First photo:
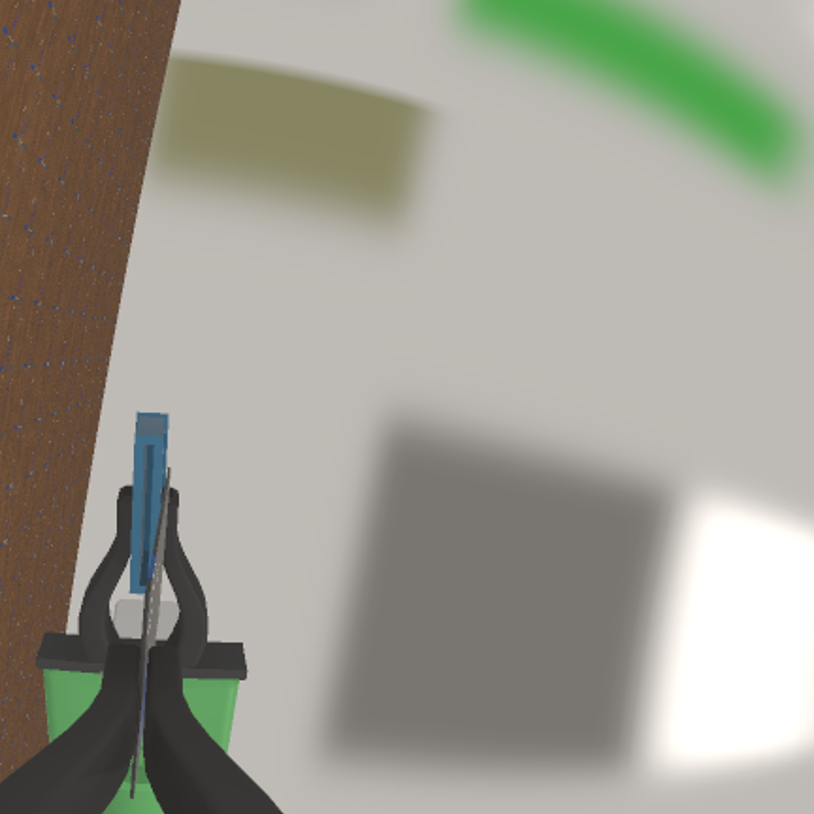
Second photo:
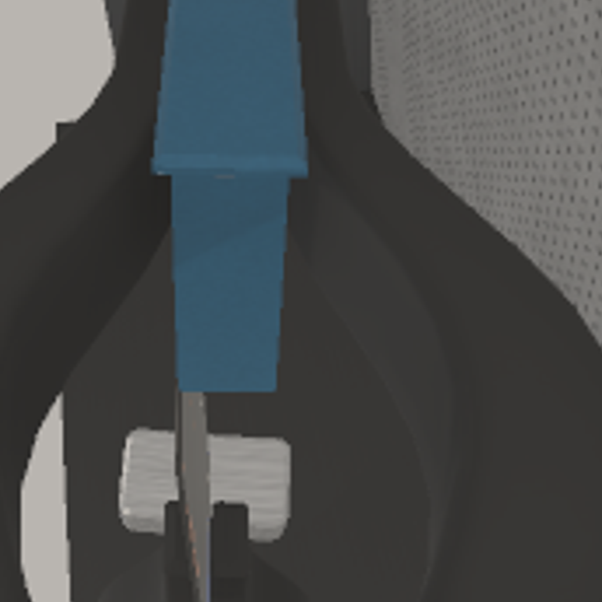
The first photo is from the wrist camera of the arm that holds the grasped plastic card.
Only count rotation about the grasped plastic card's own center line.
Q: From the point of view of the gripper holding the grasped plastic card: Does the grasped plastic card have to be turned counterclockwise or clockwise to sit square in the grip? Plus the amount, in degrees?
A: counterclockwise, 0.8°
